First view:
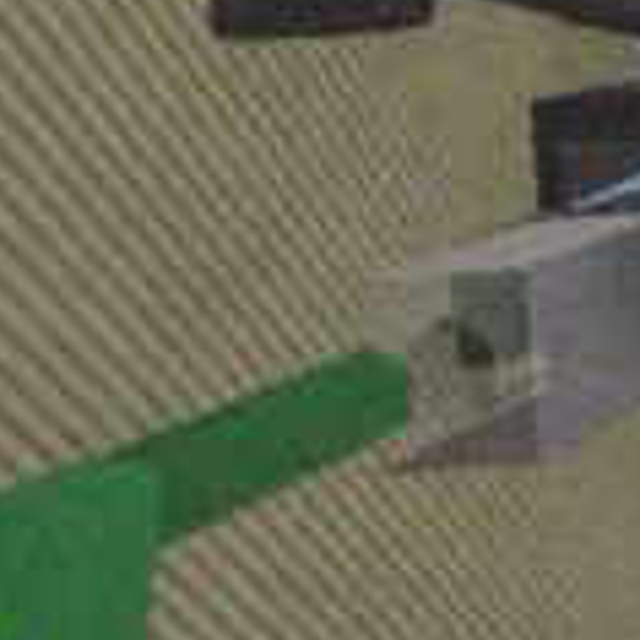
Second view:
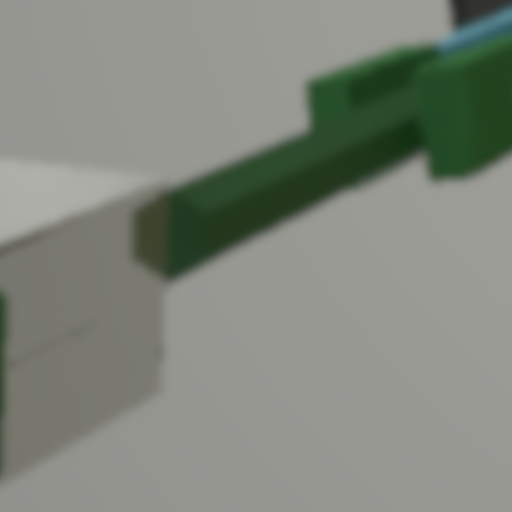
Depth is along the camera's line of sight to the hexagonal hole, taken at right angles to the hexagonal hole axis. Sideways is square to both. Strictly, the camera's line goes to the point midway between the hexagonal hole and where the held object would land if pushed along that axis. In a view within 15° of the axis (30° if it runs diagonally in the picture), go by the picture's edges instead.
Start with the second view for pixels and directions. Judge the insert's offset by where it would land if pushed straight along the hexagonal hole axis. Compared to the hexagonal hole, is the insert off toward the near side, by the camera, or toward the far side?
Toward the near side, 2 mm.
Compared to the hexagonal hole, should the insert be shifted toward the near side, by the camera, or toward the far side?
Toward the far side, 2 mm.
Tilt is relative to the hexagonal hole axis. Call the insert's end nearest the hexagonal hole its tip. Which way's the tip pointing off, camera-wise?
Toward the camera.
